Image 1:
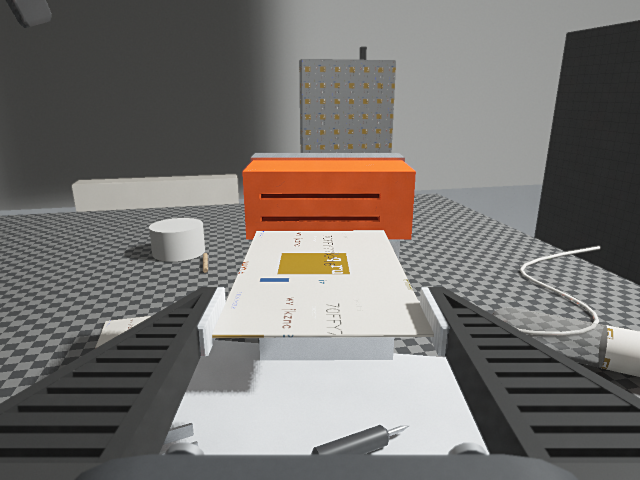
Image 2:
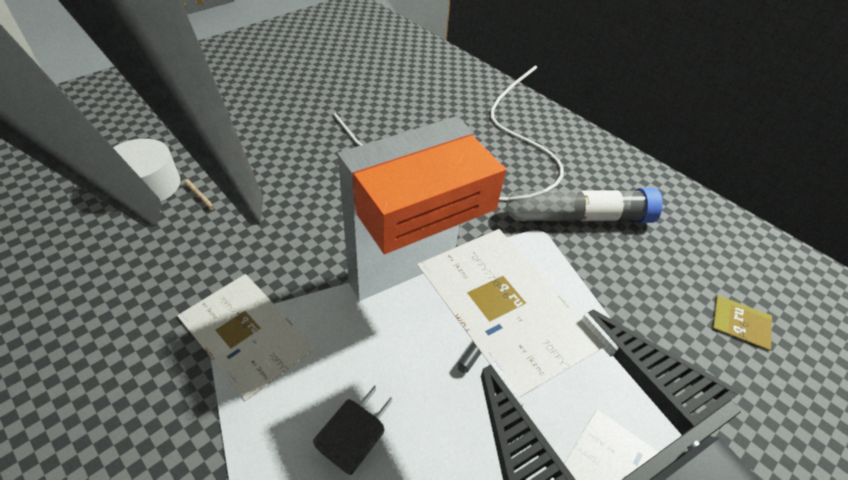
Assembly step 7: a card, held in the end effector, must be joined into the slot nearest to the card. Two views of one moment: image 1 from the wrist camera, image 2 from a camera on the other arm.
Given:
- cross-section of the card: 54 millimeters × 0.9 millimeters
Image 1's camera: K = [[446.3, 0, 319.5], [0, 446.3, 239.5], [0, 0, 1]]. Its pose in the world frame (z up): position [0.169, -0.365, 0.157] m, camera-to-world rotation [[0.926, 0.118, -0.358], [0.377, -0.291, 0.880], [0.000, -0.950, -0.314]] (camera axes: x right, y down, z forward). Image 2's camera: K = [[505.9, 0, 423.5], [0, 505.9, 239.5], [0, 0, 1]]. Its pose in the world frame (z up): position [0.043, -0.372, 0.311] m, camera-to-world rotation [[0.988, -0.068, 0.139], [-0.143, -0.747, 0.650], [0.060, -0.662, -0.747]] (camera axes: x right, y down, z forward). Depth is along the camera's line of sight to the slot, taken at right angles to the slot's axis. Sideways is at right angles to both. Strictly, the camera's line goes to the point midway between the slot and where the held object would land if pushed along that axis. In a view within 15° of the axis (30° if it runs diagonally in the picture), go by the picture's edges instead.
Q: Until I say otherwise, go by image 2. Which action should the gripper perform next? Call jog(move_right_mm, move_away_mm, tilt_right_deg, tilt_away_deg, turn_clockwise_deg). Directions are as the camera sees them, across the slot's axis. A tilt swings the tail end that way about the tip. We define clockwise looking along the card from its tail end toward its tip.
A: jog(-0.2, 0.4, 0, 0, 0)
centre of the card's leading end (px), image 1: (320, 231)
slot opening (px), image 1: (320, 218)
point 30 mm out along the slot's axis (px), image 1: (320, 238)
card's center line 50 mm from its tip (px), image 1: (321, 277)
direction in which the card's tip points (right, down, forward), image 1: [-0.01, -0.31, 0.95]
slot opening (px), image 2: (438, 221)
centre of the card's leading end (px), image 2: (459, 246)
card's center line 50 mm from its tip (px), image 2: (514, 313)
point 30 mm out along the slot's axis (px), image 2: (467, 257)
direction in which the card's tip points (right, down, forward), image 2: [-0.51, -0.66, 0.55]
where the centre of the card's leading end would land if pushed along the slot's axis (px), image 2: (438, 221)
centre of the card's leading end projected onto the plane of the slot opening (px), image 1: (320, 218)

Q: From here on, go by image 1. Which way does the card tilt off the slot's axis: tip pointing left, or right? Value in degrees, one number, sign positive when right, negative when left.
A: 0
